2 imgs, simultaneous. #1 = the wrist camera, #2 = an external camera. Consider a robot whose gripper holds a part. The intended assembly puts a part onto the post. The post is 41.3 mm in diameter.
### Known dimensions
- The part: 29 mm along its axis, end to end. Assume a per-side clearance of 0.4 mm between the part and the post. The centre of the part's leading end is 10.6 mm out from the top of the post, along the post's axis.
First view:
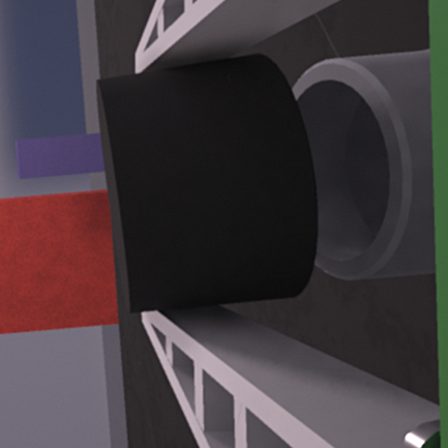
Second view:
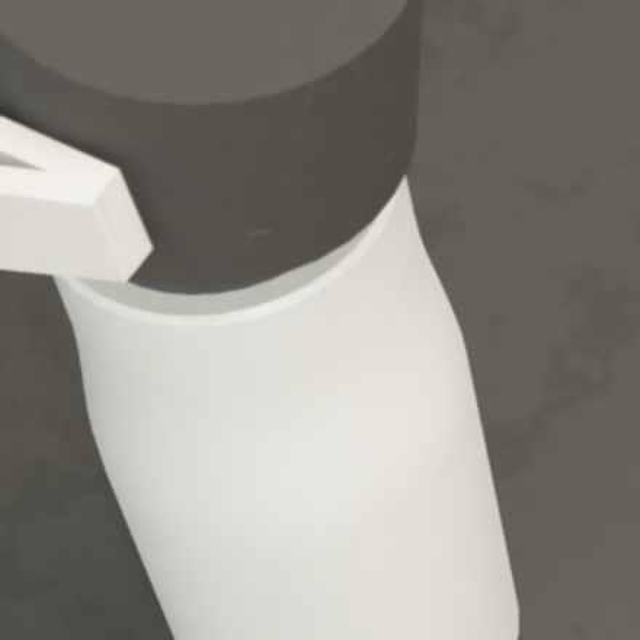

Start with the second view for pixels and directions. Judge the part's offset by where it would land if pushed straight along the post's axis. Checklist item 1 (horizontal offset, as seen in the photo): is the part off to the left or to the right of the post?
Right

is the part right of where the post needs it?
yes

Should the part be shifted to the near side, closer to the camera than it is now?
No

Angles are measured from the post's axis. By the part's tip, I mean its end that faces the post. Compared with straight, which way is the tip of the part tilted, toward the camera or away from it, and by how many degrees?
Away from the camera, 5°

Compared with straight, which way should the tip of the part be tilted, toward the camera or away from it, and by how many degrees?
Toward the camera, 5°

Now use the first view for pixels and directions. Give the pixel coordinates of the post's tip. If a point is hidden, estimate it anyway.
[327, 170]

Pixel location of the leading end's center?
[268, 175]

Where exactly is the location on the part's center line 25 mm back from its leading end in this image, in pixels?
[134, 192]

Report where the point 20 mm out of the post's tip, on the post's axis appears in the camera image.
[221, 179]

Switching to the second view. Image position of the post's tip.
[216, 176]

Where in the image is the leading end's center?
[204, 114]

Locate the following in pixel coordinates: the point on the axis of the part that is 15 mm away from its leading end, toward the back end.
[198, 21]

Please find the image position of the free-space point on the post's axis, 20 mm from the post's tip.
[178, 50]

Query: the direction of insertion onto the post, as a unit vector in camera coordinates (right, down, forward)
[0.05, 0.55, 0.83]

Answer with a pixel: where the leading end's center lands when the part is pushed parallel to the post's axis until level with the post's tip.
[223, 179]

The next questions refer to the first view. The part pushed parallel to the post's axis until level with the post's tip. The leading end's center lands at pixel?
[324, 170]

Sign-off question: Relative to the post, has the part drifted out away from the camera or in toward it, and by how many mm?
Out away from the camera, 1.0 mm

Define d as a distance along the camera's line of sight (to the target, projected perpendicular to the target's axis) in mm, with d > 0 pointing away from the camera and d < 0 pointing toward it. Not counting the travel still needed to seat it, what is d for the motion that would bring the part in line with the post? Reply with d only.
-1.0
